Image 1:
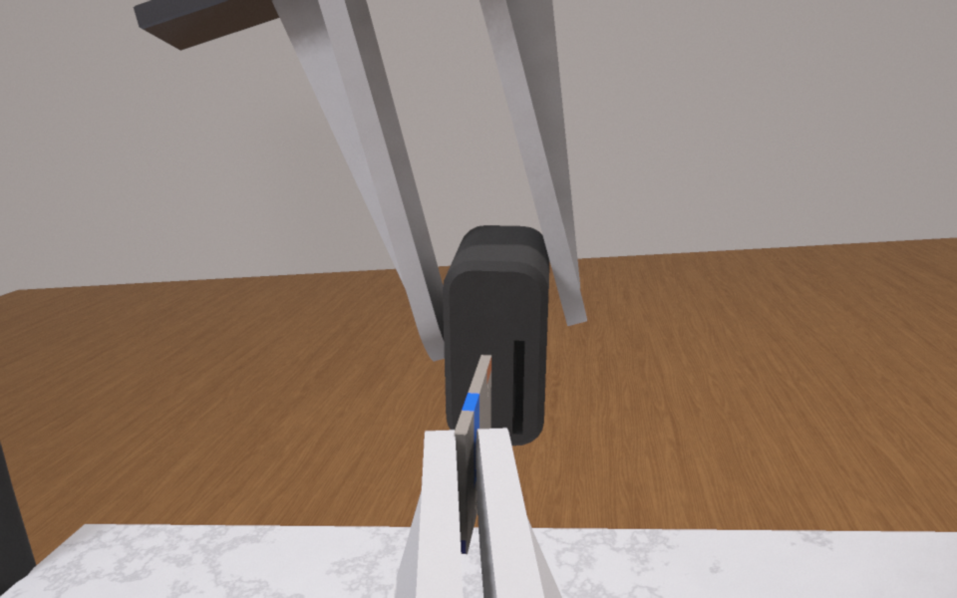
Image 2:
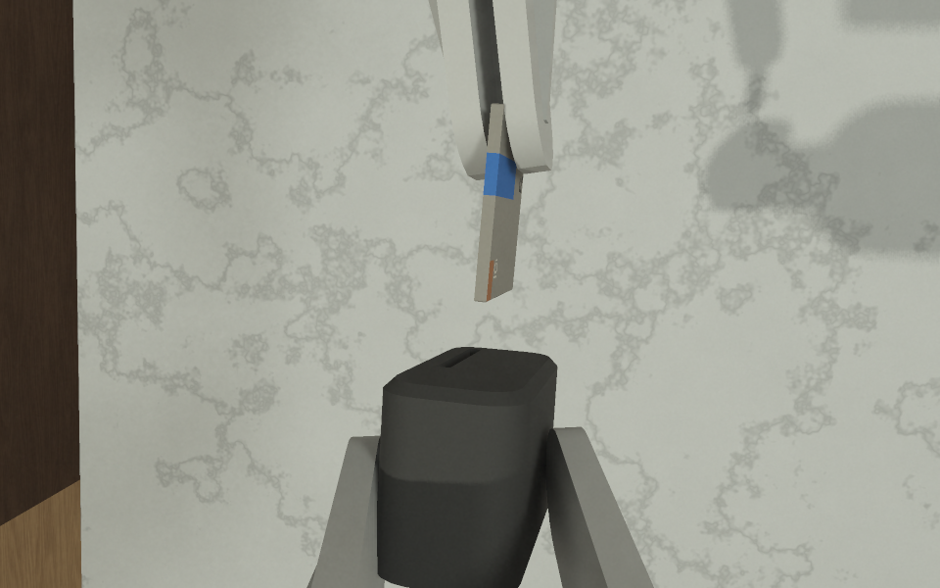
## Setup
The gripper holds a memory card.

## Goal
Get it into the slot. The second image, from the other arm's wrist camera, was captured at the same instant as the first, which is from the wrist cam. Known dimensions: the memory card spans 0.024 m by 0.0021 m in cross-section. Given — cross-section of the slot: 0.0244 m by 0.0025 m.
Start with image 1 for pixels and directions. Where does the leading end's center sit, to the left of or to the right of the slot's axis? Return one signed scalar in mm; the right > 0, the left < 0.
-6.4
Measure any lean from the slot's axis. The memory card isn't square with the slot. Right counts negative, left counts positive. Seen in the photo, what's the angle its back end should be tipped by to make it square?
-2.5°
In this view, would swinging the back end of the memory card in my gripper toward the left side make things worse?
Yes
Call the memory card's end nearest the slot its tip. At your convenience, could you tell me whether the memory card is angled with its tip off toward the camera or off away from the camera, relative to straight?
Away
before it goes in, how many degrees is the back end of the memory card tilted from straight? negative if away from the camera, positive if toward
+2.4°
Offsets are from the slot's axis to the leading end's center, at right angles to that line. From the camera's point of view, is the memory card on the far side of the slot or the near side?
The near side
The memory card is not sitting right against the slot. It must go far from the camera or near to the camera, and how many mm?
Far from the camera, by 1.4 mm.
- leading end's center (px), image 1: (486, 406)
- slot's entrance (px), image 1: (518, 388)
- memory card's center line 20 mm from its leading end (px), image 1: (471, 457)
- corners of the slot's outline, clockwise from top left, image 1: (513, 340), (524, 340), (522, 434), (512, 434)
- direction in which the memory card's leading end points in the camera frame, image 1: [0.14, -0.33, 0.93]
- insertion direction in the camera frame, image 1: [0.10, -0.37, 0.92]
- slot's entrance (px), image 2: (461, 357)
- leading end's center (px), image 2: (495, 295)
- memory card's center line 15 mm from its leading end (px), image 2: (502, 212)
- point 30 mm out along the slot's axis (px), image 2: (470, 197)
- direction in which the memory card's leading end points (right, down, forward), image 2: [-0.09, 0.99, 0.12]
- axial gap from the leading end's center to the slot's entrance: 12.3 mm
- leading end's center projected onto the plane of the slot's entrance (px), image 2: (490, 362)
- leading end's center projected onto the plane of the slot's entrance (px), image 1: (491, 379)
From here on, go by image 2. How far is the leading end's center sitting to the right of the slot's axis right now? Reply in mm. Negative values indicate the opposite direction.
5.6
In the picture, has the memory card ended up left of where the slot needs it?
No
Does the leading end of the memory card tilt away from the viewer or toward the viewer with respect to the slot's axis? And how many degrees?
3.1 degrees away
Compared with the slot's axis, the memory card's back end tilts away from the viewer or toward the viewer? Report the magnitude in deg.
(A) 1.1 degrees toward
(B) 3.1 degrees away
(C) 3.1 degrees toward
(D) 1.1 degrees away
C
